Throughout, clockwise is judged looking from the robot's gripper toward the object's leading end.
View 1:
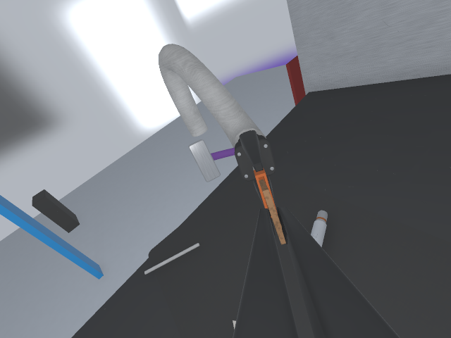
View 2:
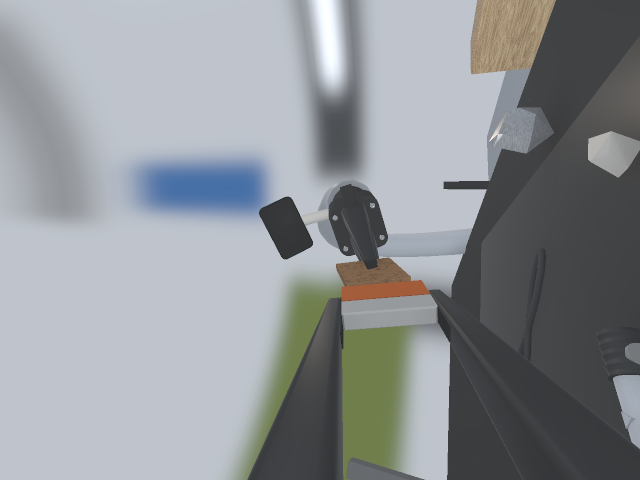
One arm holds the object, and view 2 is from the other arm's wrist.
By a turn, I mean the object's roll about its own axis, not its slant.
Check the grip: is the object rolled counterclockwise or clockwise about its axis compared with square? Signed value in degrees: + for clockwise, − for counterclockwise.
-15
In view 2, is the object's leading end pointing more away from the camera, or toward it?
toward
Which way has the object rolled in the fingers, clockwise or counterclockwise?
counterclockwise
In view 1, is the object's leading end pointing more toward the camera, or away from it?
away
